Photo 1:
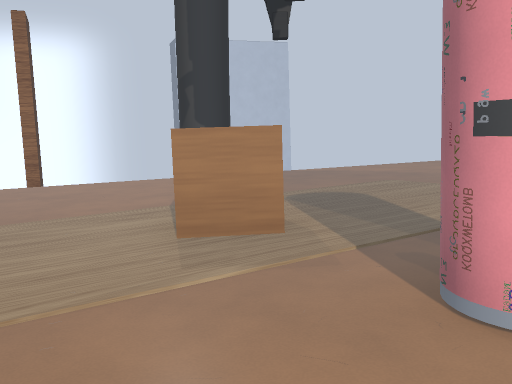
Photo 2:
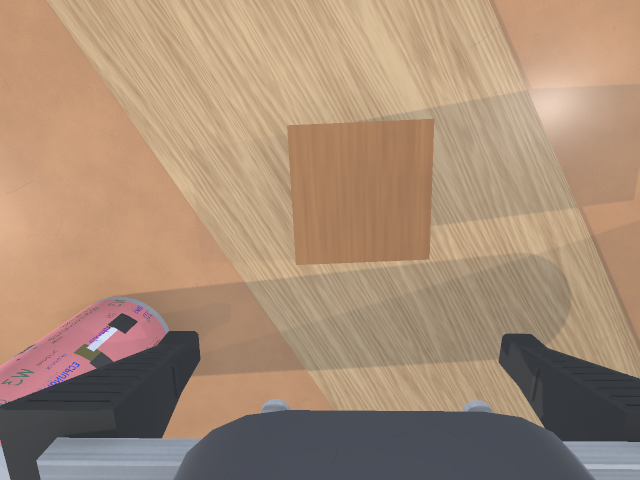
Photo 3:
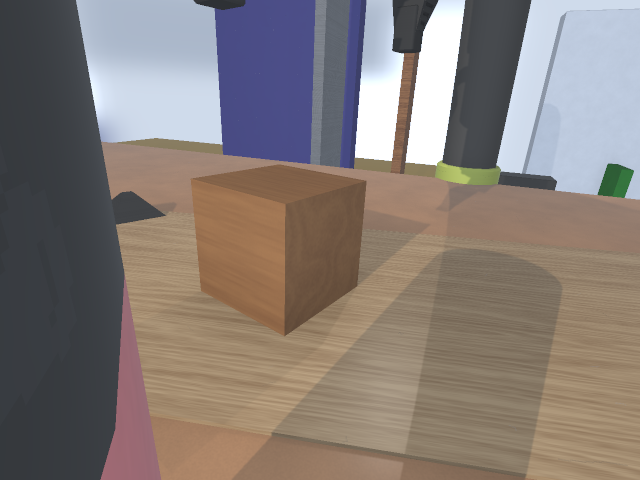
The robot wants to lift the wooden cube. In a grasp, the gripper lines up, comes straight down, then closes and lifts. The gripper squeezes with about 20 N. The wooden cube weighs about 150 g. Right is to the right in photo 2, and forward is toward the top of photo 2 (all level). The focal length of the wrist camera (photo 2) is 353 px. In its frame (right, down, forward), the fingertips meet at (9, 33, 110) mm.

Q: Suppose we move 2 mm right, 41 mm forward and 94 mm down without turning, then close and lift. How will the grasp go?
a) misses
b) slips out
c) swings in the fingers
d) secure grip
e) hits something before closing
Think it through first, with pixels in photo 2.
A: Open fingertips: (255, 184) and (427, 185)
Their height above the table: 31 mm
Way in: clear.
The fingers overlap it by 32 mm from their tips.
Width at the pads: 63 mm
Once gripped, the pads press on it head-on.
Weight: about 150 g
Center of mass: (354, 188), 2 mm horizontally from the middle of where it's gripped
The pads can hold that.
Answer: d
